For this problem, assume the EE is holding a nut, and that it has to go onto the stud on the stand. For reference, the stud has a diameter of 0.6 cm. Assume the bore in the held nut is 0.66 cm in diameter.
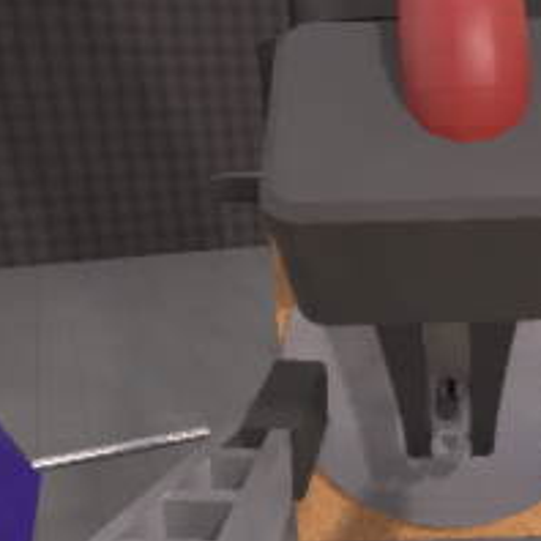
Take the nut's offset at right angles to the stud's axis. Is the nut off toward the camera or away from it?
away
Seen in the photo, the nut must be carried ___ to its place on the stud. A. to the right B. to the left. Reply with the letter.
B
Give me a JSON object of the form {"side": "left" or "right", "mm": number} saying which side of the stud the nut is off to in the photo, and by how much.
{"side": "right", "mm": 1.7}
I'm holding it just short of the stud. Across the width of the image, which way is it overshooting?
To the right.
